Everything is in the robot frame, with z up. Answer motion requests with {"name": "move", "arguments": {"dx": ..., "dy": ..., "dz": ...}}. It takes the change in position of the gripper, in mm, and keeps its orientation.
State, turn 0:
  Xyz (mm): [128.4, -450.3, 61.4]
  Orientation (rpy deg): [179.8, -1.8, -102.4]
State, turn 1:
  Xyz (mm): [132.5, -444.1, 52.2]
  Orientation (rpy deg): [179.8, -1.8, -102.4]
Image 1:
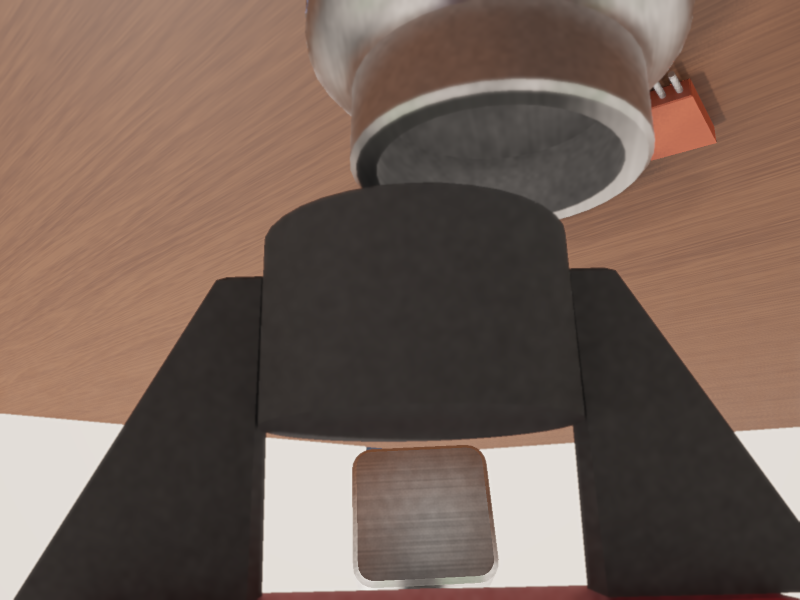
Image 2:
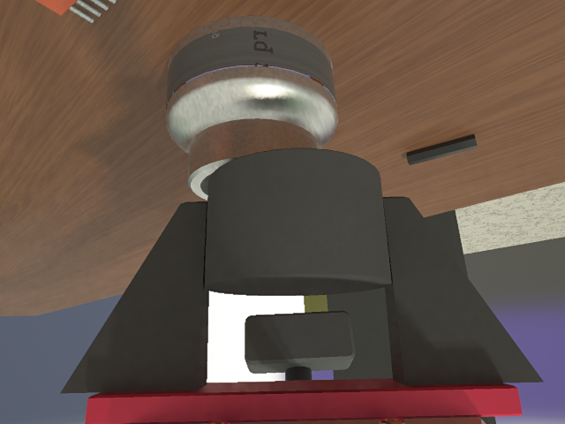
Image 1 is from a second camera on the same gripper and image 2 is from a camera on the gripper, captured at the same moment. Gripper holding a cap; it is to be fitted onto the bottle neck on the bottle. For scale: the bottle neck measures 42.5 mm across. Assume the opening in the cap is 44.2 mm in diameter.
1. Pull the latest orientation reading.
[179.8, -1.8, -102.4]
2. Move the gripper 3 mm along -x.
{"name": "move", "arguments": {"dx": -3.0, "dy": 0.0, "dz": 0.0}}
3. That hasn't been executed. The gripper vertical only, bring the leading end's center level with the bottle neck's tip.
{"name": "move", "arguments": {"dx": 0.0, "dy": 0.0, "dz": -5.9}}
